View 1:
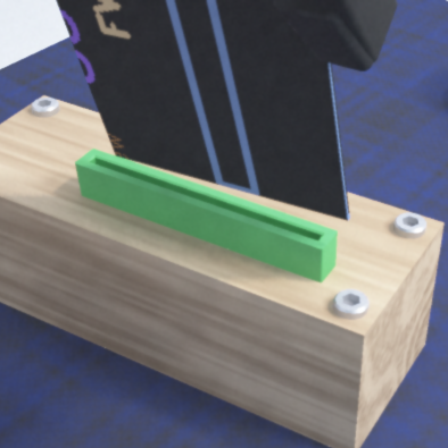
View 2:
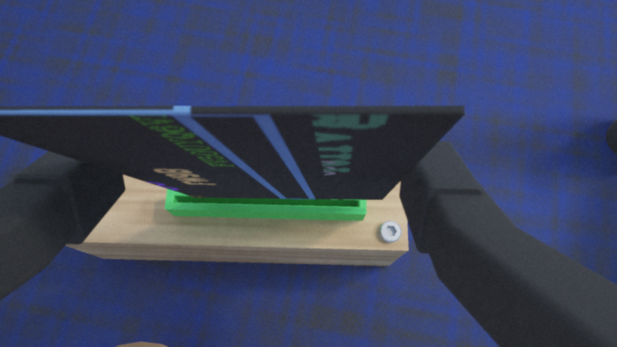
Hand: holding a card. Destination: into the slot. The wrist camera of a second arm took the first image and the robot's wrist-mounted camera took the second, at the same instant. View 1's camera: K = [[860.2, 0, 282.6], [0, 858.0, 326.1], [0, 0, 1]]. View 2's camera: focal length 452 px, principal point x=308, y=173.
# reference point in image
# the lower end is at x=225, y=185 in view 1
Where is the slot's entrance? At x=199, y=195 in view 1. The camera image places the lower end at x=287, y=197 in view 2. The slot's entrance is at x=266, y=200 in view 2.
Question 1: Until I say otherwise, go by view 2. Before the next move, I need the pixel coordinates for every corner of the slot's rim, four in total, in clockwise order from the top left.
x=174, y=195, x=357, y=199, x=358, y=206, x=174, y=202
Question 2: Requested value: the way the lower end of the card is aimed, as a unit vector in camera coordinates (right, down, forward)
[0.07, 0.15, 0.99]
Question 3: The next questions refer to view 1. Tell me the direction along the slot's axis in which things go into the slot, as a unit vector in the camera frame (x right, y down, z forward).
[0.00, 0.72, 0.70]
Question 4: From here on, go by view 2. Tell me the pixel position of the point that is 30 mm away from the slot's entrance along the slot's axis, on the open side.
x=254, y=166
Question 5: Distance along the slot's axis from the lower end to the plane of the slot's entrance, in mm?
4.6 mm
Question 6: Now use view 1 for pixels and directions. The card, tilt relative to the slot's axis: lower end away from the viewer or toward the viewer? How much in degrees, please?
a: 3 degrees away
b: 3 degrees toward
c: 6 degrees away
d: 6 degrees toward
c
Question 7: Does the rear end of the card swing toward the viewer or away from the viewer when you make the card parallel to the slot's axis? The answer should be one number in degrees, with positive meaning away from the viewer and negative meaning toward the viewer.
+6
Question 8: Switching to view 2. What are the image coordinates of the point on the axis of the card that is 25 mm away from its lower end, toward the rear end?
x=274, y=186
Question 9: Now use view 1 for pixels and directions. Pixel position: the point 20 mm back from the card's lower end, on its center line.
x=203, y=102
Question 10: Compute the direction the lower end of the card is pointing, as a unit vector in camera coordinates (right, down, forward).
[0.15, 0.62, 0.77]
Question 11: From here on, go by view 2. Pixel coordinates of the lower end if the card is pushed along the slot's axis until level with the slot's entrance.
x=288, y=201
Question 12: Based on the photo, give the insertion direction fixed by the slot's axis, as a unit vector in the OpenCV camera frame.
[0.00, 0.32, 0.95]
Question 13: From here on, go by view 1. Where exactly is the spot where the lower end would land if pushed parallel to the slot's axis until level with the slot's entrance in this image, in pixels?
x=226, y=204
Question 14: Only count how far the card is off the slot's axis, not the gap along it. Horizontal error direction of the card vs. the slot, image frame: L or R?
R
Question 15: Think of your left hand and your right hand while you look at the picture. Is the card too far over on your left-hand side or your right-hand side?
It's too far over on the right-hand side.
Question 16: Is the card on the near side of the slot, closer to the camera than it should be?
Yes
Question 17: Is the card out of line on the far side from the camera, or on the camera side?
On the camera side, 3.8 mm.
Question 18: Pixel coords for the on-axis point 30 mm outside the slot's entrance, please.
x=187, y=56
